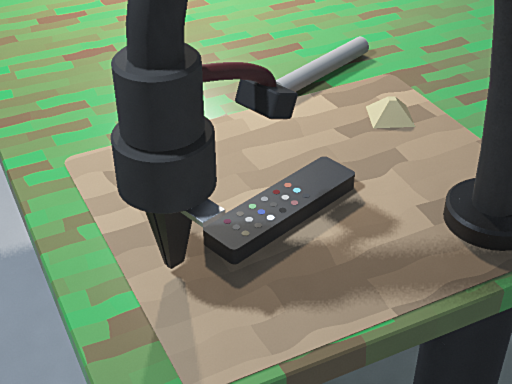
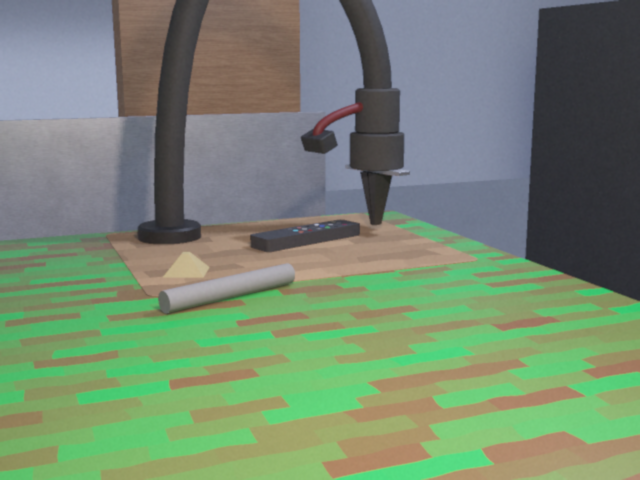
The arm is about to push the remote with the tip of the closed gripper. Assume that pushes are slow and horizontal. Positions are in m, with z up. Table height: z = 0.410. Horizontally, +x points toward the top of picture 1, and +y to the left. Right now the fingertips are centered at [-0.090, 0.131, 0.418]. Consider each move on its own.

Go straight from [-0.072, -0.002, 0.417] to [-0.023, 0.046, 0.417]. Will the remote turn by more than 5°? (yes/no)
yes

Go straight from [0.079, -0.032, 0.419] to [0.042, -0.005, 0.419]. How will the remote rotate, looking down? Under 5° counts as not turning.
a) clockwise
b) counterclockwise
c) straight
c
